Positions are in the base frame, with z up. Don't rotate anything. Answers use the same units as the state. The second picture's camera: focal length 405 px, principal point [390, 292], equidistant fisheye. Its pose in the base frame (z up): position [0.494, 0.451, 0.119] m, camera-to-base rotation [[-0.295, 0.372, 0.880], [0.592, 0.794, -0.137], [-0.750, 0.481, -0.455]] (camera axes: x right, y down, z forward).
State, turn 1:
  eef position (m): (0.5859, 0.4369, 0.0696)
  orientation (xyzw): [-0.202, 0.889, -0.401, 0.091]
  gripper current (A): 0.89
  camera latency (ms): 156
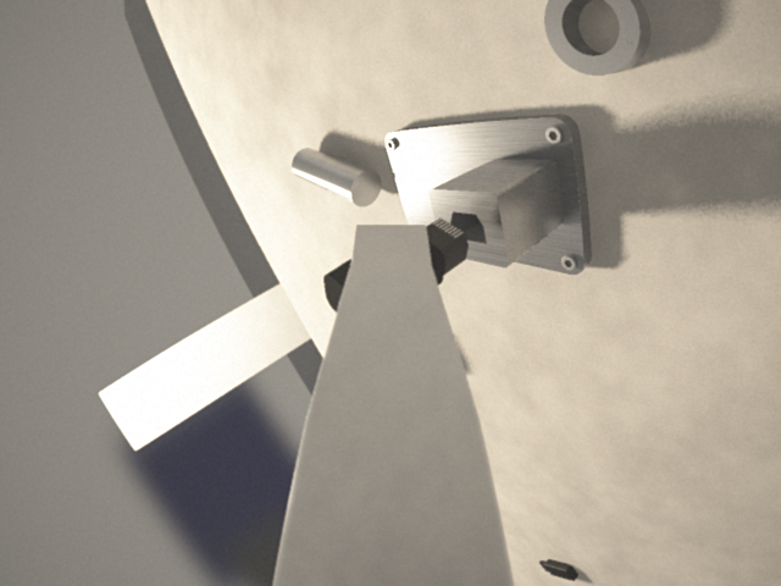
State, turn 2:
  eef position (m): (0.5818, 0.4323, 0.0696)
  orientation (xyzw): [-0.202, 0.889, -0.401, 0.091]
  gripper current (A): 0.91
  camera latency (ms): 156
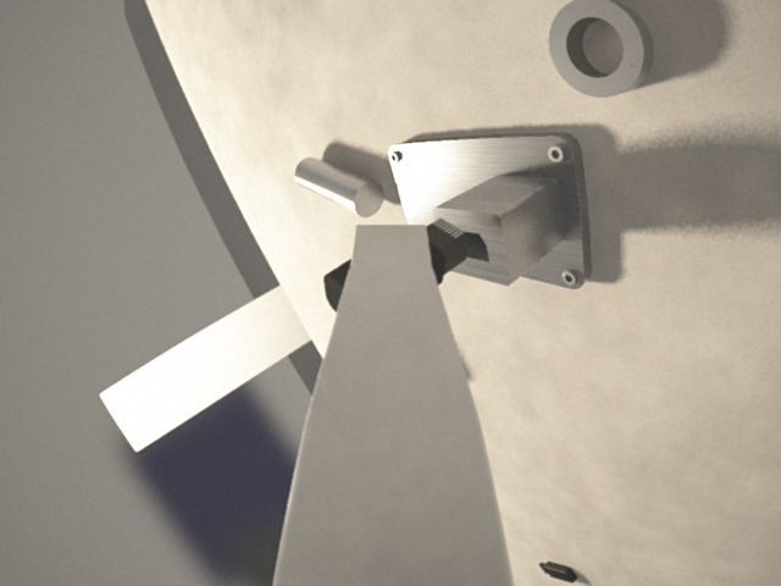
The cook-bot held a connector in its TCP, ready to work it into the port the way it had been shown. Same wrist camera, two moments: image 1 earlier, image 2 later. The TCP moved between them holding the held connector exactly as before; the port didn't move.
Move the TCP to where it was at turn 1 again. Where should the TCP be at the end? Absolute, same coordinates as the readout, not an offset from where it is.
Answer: (0.5859, 0.4369, 0.0696)

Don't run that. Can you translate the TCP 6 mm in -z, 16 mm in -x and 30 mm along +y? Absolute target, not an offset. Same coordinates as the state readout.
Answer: (0.5658, 0.4623, 0.0636)
